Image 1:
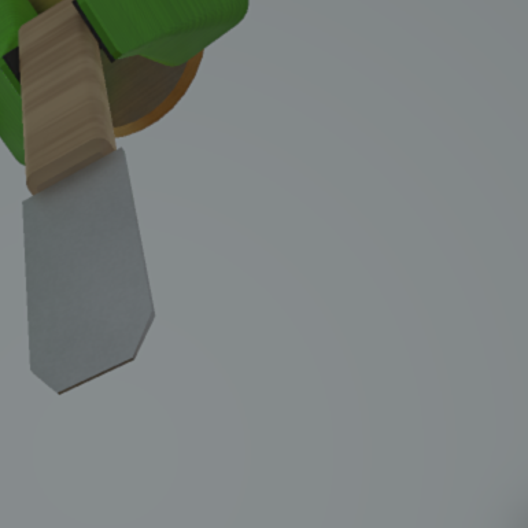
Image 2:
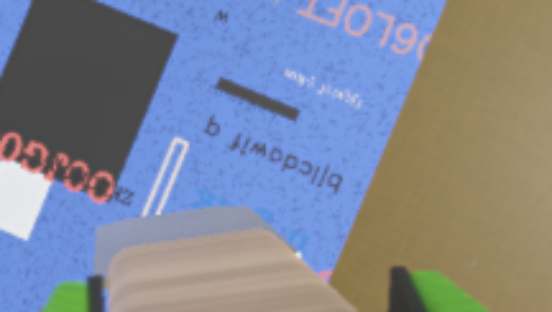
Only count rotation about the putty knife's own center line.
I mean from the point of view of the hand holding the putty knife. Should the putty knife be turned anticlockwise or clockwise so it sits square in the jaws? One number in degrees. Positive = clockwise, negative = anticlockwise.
6.3
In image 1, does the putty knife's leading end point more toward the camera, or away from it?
Toward
